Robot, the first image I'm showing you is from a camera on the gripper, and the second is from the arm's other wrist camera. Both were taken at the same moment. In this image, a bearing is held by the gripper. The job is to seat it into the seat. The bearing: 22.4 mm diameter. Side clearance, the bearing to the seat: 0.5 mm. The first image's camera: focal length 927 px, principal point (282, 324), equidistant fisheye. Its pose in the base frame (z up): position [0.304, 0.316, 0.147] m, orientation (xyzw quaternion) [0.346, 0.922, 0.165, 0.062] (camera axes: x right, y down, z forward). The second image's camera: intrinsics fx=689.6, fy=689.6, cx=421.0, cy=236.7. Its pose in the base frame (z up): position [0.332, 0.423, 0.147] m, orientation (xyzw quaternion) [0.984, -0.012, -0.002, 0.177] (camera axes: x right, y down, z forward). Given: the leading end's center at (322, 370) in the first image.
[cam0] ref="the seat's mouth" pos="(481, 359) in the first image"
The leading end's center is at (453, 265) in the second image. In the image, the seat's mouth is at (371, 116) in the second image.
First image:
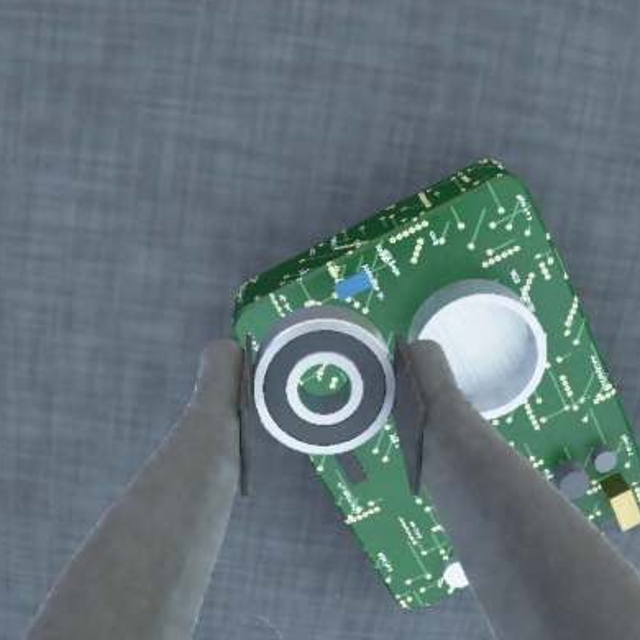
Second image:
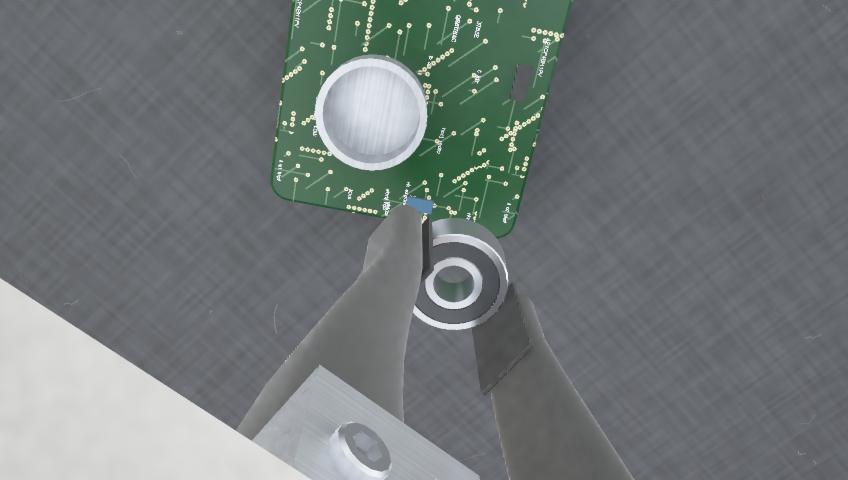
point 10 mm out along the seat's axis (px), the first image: (491, 379)
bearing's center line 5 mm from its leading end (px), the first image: (323, 381)
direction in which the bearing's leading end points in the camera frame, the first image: [0.00, -0.28, 0.96]
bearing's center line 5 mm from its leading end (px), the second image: (453, 276)
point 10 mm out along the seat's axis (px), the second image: (368, 124)
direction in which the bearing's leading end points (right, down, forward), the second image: [0.04, -0.40, 0.91]
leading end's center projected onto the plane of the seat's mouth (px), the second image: (449, 224)
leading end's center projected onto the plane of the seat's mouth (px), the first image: (316, 315)
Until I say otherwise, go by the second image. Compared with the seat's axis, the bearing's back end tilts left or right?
left
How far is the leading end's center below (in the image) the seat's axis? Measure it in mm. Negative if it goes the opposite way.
27.6
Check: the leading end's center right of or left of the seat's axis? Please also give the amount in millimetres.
19.0 mm right
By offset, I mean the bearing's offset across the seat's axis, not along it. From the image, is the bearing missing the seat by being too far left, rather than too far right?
No
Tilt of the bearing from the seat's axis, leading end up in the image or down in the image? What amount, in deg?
3° up
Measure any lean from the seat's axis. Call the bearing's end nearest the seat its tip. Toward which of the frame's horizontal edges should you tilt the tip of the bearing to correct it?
Toward the bottom edge
